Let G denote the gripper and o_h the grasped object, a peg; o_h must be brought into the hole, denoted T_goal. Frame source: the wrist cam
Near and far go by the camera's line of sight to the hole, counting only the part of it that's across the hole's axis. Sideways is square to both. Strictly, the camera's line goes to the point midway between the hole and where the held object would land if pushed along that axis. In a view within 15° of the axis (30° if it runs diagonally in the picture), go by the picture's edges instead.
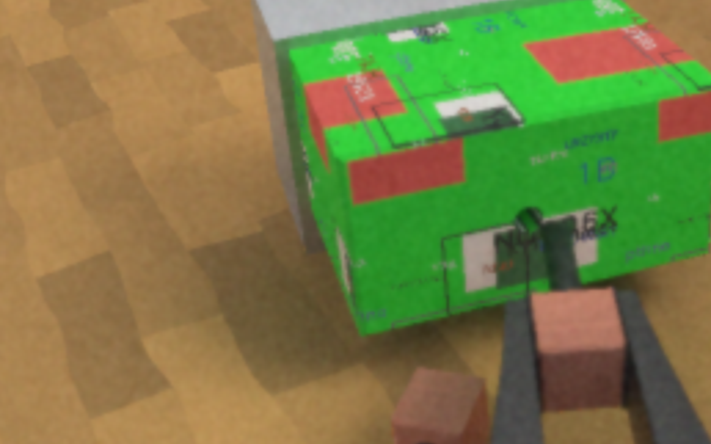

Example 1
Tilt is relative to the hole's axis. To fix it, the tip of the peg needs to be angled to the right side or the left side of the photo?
It needs to be angled to the left side.

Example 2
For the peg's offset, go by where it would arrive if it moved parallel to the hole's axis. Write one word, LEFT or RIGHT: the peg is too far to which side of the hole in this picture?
RIGHT

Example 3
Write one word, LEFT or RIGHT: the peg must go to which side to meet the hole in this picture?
LEFT

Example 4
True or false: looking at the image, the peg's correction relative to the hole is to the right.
False

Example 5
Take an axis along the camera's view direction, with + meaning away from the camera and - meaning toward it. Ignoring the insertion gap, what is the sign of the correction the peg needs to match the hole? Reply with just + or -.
-
